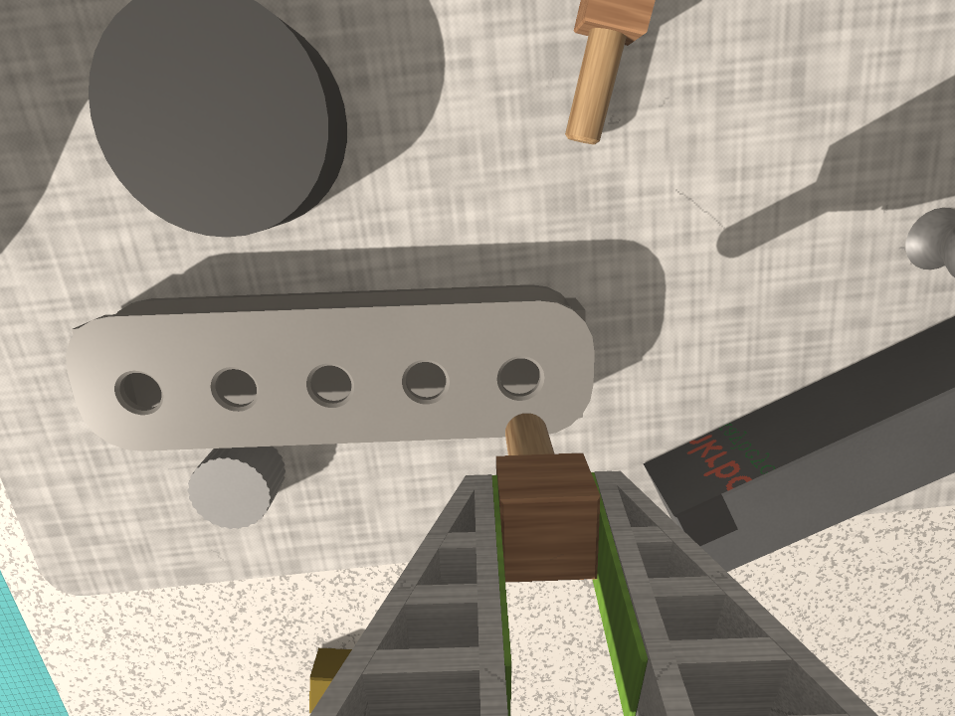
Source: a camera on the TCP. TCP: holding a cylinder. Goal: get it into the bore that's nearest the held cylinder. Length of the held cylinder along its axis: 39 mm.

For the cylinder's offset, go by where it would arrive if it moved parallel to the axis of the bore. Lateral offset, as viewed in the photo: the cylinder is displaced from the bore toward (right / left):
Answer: Left
